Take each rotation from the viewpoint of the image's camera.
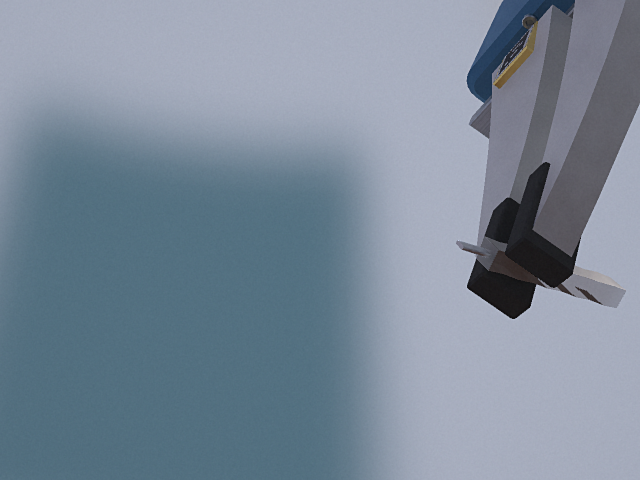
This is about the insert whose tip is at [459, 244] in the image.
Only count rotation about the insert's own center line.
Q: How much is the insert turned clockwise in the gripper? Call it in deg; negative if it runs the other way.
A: -32
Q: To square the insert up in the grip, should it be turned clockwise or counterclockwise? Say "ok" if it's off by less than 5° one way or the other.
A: Clockwise
